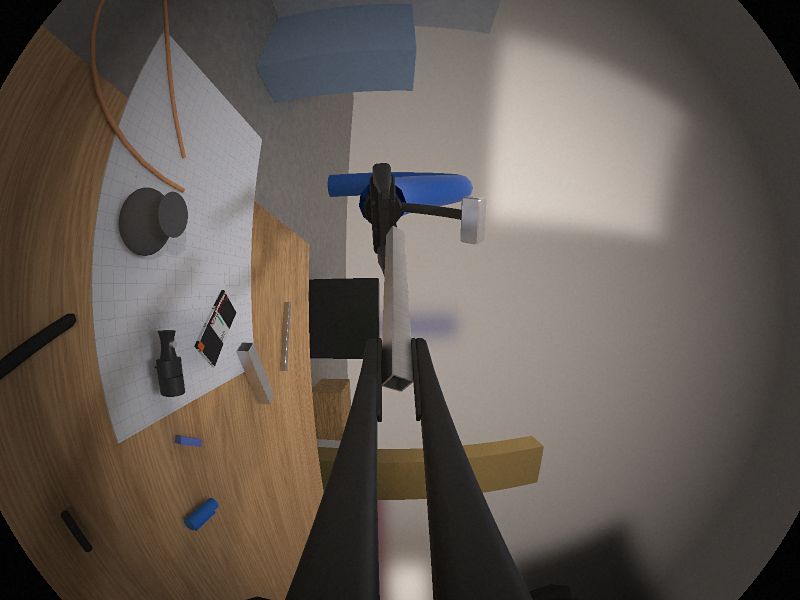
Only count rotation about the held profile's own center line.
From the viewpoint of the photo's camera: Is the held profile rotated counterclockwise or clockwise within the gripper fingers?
Clockwise
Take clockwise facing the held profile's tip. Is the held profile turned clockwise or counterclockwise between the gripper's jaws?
Counterclockwise
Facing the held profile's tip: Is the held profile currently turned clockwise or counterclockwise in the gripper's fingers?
Counterclockwise
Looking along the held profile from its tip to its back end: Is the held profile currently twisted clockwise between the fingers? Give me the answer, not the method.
No
